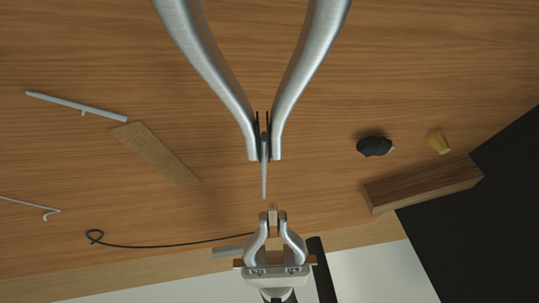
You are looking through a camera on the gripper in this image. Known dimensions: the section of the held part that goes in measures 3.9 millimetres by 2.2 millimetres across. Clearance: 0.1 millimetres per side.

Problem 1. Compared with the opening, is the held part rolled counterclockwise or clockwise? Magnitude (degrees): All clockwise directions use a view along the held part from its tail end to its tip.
Hard to tell from this view: somewhere between 23.0° clockwise and 23.0° counterclockwise. A closer look or another angle would help.
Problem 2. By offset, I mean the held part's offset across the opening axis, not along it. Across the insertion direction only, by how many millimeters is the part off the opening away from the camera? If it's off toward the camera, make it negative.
+5.6 mm
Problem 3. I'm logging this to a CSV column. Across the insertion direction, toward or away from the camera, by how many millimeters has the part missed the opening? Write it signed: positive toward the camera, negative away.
-5.6
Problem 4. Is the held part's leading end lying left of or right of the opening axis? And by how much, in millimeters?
left, 5.5 mm
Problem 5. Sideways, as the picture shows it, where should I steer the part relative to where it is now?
Further right
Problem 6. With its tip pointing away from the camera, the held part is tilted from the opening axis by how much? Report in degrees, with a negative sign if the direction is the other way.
3.6
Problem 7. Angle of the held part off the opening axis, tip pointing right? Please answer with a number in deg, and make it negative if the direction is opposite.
-2.7
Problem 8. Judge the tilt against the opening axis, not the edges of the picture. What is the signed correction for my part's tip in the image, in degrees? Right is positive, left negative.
2.7°
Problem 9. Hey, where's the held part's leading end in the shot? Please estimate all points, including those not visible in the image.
(263, 197)
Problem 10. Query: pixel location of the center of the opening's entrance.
(272, 205)
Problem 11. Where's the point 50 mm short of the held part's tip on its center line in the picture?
(263, 153)
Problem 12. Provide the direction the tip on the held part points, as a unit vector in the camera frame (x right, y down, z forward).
[-0.02, 0.62, 0.79]
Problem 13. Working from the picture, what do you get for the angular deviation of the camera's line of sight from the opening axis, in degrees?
28.6°
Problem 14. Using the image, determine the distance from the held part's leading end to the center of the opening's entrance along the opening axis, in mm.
2.5 mm
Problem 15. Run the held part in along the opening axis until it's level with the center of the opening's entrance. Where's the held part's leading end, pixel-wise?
(264, 199)
